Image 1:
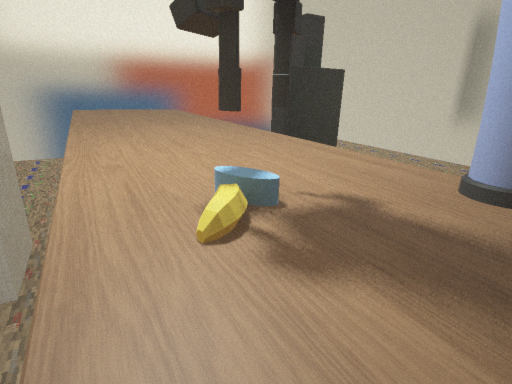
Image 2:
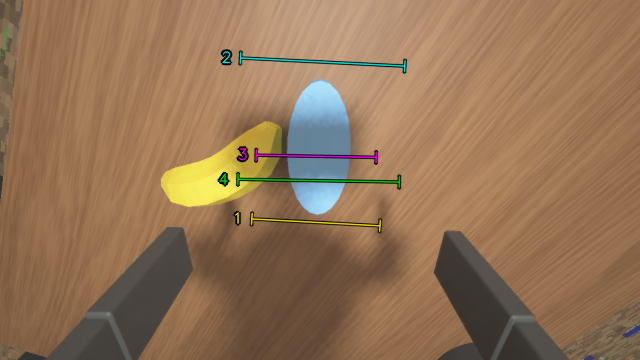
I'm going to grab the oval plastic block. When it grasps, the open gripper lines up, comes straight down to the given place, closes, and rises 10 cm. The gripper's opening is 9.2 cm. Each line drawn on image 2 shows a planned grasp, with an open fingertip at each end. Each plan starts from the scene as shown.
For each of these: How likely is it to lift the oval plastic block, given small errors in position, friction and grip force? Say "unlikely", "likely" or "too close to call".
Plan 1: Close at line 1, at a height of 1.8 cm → unlikely
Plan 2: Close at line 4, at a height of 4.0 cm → unlikely
